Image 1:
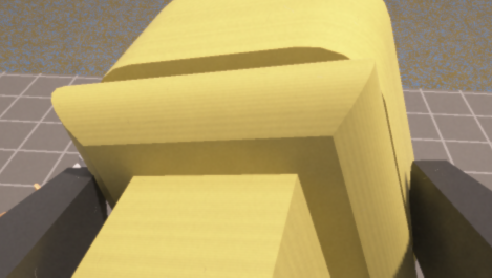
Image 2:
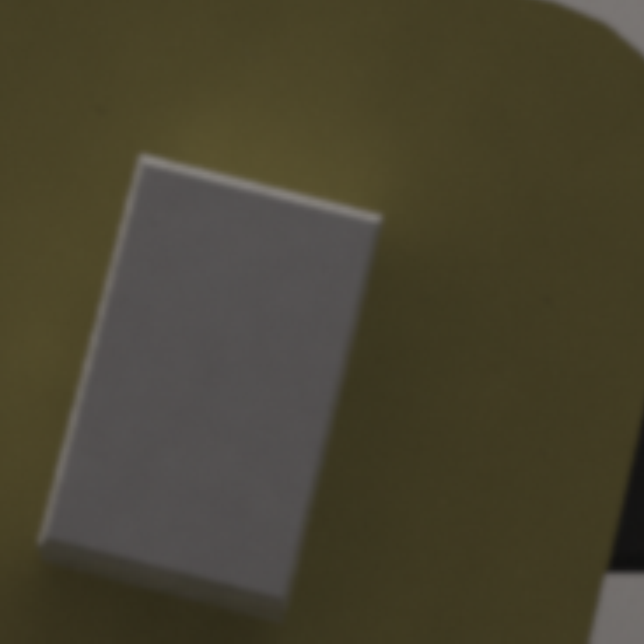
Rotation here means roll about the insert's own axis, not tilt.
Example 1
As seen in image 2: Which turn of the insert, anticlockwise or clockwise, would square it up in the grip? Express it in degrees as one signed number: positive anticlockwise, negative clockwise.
+15
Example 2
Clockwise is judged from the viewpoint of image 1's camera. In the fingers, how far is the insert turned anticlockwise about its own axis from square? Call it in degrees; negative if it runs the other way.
+15
